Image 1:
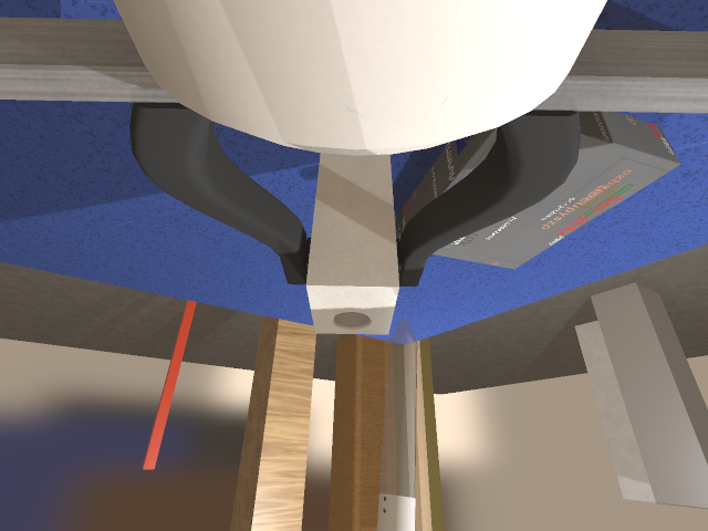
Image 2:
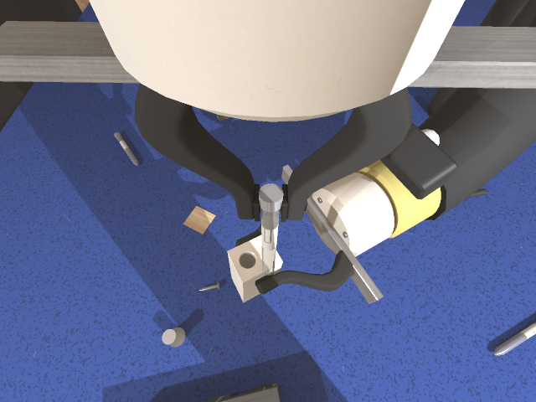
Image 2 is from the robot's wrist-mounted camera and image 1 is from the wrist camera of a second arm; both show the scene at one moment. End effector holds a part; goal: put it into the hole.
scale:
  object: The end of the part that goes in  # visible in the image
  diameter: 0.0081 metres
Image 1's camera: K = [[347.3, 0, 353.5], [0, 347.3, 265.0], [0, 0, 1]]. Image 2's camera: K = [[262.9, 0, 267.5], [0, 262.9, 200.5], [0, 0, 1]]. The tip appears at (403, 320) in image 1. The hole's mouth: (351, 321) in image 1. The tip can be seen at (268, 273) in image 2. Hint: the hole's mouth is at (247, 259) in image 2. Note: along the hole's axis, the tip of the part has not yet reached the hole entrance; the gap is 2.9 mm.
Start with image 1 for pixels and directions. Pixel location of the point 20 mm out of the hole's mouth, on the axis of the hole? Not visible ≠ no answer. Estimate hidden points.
(350, 384)
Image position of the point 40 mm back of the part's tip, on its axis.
(397, 475)
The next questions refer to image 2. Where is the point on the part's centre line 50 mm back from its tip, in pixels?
(269, 238)
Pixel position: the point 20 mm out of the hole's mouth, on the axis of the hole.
(248, 249)
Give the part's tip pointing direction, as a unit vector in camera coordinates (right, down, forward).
[-0.01, 0.59, 0.81]
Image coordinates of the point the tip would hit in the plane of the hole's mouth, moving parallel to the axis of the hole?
(267, 274)
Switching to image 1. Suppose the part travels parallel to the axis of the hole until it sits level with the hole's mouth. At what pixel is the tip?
(403, 311)
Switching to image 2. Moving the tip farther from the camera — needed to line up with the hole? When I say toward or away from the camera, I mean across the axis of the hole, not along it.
Yes
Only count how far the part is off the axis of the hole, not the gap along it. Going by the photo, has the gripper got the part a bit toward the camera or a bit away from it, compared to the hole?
A bit toward the camera, 8.4 mm.
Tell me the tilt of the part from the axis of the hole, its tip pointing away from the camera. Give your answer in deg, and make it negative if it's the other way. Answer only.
-4
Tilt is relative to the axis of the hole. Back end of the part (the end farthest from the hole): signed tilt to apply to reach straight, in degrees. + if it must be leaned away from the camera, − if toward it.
-4°
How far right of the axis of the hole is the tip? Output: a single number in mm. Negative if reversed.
15.1
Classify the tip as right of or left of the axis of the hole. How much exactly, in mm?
Right, 15.1 mm
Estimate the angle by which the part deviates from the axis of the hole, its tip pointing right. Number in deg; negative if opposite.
4
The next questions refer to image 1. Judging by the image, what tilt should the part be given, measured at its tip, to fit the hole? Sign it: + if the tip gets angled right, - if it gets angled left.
-6°
